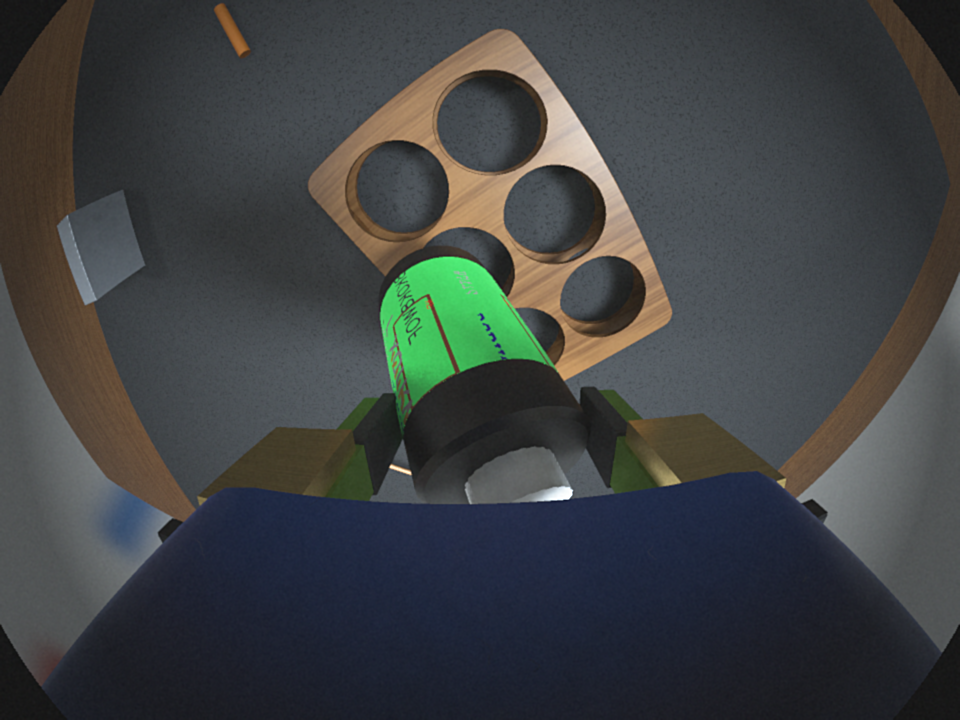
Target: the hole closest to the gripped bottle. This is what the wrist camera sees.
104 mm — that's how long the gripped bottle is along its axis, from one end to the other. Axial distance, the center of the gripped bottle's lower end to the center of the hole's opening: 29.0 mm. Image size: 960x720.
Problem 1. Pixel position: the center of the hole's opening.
(464, 275)
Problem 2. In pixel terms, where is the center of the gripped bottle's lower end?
(434, 296)
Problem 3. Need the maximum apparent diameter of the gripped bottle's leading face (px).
104
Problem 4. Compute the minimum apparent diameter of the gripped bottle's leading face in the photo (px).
86
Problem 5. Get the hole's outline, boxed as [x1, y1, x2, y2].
[415, 226, 514, 318]
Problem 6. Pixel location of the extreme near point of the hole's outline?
(474, 227)
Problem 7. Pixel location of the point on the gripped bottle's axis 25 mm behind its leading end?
(448, 328)
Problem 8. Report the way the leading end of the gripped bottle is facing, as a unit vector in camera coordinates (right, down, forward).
[-0.31, -0.66, 0.69]
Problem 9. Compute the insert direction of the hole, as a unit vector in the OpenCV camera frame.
[0.00, -0.60, 0.80]
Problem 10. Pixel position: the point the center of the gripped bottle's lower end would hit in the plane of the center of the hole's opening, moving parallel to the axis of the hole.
(441, 272)
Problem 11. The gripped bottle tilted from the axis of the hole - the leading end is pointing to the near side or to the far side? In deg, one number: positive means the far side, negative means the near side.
-3
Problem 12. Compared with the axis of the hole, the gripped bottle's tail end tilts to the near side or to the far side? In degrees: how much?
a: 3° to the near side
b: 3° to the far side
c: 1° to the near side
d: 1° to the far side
b
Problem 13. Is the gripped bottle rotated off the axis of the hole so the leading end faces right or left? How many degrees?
19° left
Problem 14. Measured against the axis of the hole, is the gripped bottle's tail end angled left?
no
